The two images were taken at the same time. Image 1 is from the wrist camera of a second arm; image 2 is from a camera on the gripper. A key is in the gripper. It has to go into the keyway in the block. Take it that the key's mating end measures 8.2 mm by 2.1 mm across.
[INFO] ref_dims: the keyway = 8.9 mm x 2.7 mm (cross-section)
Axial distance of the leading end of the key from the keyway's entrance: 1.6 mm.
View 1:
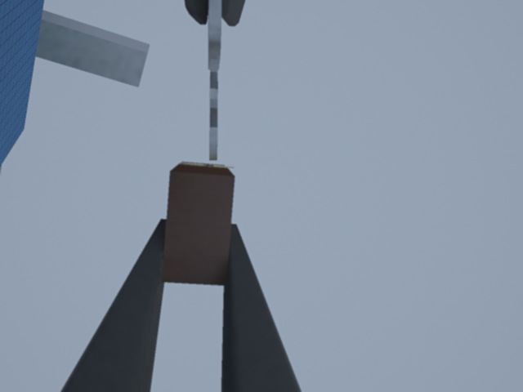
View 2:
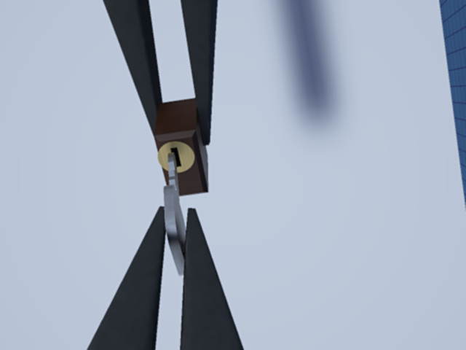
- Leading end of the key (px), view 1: (213, 159)
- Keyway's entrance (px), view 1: (208, 165)
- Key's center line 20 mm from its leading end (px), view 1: (213, 85)
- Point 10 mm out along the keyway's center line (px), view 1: (211, 127)
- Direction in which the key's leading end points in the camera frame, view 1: [0.00, 1.00, -0.05]
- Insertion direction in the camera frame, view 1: [-0.08, 0.99, 0.08]
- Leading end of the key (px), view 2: (171, 155)
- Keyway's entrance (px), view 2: (176, 157)
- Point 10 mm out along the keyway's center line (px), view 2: (174, 171)
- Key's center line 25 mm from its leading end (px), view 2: (174, 201)
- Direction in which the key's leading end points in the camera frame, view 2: [-0.14, -0.66, 0.74]
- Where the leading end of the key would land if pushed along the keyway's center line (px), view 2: (171, 153)
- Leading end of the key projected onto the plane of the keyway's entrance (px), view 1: (212, 166)
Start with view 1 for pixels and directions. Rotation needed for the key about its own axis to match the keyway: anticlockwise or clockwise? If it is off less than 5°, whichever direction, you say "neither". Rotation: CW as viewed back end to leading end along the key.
neither
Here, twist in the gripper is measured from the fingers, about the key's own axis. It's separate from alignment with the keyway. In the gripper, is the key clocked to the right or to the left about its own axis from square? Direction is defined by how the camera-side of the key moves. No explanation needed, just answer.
Right
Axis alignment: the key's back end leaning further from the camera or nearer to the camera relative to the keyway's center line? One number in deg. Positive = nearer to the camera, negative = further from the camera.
-8
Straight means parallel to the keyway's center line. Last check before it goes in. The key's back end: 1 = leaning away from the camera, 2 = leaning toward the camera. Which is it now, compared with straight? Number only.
1
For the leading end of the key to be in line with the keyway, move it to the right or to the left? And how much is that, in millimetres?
Left, 1.2 mm
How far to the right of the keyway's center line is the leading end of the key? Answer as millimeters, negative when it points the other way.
1.2
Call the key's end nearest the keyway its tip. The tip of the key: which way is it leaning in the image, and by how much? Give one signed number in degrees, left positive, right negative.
-4°
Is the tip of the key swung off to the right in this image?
Yes.
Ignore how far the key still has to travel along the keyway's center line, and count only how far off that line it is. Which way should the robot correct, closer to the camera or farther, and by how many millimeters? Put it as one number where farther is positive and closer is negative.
+2.2 mm
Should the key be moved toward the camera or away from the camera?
away from the camera
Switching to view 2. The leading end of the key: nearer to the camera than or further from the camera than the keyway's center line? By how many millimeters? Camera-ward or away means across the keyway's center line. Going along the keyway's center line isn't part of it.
Nearer, 1.8 mm
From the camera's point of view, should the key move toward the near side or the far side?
Toward the far side.
